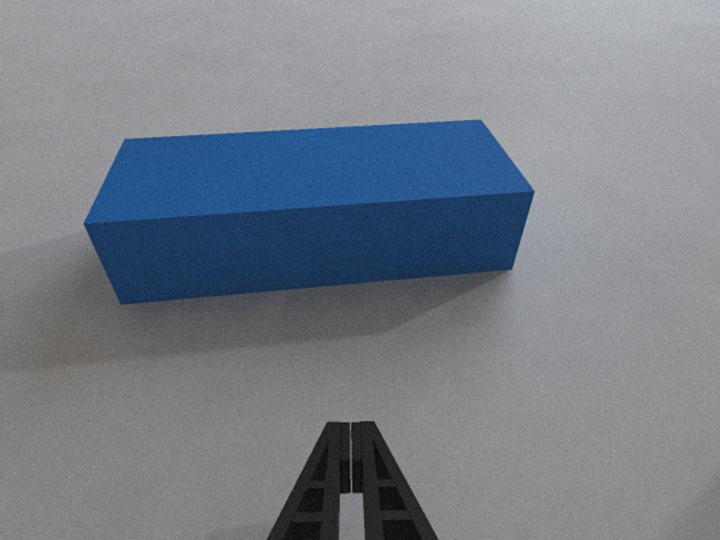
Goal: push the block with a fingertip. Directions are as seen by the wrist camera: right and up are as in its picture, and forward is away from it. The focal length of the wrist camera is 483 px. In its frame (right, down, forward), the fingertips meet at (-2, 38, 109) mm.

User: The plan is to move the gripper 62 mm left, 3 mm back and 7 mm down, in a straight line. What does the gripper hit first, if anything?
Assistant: Nothing

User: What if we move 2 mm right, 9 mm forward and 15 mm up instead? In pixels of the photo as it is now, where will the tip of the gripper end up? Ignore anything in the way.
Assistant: (360, 363)

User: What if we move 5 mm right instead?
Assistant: (373, 436)

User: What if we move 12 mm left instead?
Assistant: (299, 436)

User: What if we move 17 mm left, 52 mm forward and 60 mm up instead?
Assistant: (301, 203)

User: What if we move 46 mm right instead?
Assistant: (552, 436)

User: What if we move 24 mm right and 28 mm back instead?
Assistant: (492, 493)

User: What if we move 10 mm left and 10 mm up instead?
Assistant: (305, 391)
